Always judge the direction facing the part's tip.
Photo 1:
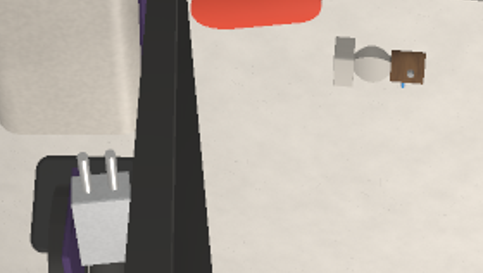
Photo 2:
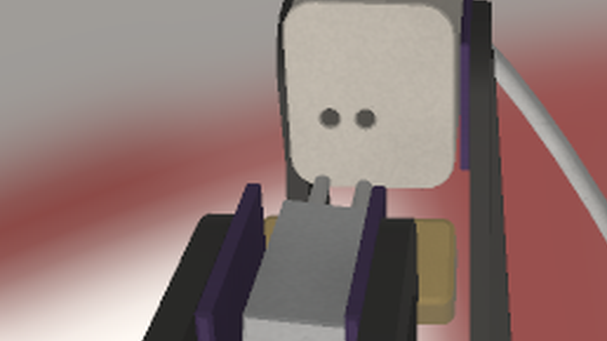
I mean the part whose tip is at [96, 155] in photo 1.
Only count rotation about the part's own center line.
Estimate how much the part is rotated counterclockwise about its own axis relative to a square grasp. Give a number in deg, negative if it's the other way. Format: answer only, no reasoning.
+6

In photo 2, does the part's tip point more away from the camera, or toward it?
Away

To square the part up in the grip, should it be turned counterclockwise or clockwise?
Clockwise
